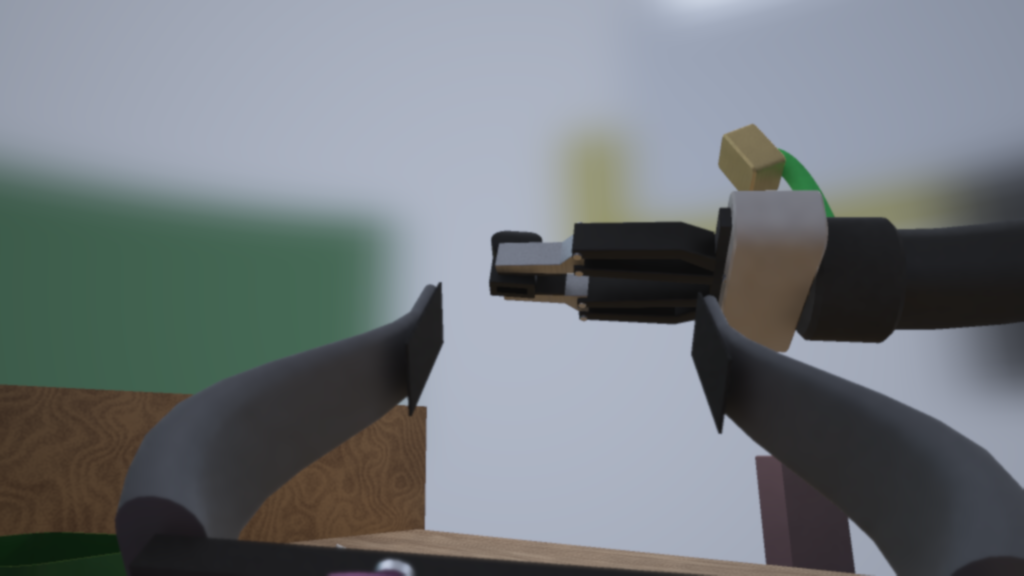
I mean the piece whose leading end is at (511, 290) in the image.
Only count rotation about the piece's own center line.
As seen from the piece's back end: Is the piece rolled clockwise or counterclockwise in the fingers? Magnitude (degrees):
6 deg counterclockwise

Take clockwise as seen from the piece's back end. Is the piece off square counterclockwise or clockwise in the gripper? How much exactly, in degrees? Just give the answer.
6 deg counterclockwise

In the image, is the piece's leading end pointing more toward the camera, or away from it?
Toward

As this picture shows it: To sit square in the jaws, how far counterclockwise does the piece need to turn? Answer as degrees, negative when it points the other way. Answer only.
6
